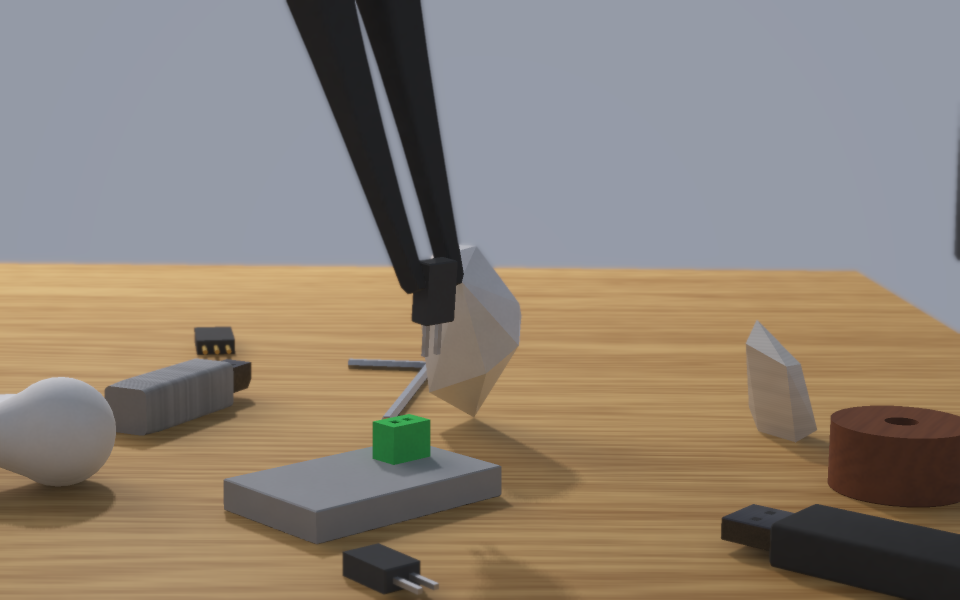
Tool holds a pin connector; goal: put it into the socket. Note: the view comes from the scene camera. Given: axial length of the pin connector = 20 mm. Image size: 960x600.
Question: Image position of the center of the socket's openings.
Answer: (401, 420)

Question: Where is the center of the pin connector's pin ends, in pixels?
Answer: (430, 355)

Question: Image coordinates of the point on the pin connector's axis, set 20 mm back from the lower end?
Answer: (436, 261)

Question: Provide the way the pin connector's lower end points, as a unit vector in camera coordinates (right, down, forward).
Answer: [-0.06, 0.97, 0.23]

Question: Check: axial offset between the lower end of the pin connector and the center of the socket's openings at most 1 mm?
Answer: No

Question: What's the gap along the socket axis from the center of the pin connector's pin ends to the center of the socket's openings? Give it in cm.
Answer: 1.5 cm

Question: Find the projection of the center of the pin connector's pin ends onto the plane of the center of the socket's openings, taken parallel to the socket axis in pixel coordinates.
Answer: (430, 426)

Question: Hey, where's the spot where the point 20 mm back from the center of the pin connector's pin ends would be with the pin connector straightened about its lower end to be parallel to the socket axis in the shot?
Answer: (431, 260)

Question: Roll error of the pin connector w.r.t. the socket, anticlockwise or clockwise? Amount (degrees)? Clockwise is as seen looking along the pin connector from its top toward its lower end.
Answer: Anticlockwise, 1.4°

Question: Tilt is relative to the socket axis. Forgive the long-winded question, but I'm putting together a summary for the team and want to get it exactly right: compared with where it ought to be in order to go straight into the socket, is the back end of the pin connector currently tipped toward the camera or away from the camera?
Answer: Toward

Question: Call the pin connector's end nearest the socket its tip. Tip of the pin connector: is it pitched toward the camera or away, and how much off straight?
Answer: Away, 3.9°

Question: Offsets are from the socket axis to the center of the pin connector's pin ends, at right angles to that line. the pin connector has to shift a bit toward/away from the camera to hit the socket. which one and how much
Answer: away, 5 mm
